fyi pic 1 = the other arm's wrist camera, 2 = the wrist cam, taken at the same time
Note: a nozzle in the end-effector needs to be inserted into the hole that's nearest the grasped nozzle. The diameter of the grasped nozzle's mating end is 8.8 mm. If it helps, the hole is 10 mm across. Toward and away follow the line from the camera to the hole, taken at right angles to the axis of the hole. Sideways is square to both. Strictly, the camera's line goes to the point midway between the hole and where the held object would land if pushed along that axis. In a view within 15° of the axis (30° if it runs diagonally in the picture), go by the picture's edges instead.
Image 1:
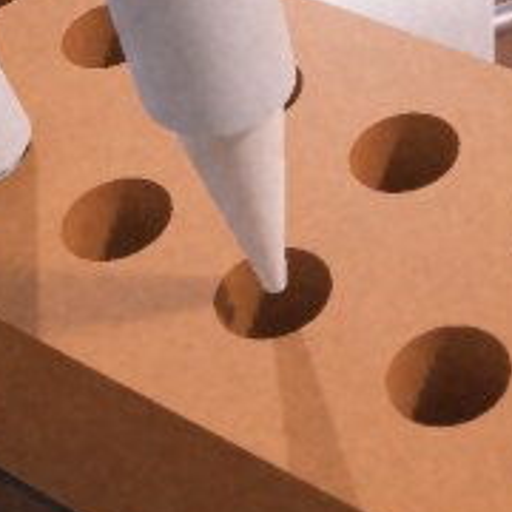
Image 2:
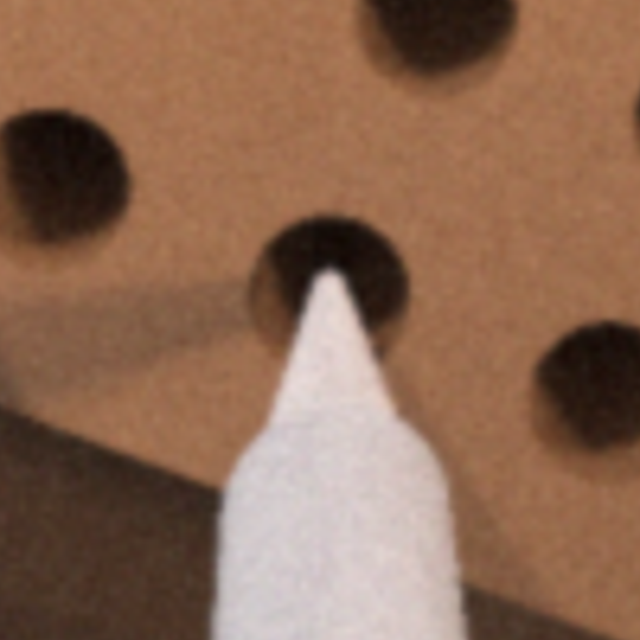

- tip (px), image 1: (274, 284)
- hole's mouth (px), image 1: (273, 292)
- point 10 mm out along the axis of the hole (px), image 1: (237, 209)
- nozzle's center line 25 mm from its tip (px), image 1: (211, 60)
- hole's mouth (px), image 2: (329, 296)
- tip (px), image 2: (328, 287)
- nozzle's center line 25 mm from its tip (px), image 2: (336, 540)
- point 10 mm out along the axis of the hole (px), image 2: (312, 382)
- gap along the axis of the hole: 0.2 mm
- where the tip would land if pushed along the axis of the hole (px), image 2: (329, 285)
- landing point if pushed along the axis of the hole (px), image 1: (275, 286)
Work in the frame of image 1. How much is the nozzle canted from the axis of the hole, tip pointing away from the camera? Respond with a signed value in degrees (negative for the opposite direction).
4
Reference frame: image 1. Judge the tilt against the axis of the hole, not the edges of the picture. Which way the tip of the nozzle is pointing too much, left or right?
It points too much to the left.
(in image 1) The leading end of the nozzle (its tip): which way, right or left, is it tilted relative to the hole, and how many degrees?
Left, 5°
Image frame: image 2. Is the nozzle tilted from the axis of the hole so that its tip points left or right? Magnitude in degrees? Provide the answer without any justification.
left, 6°
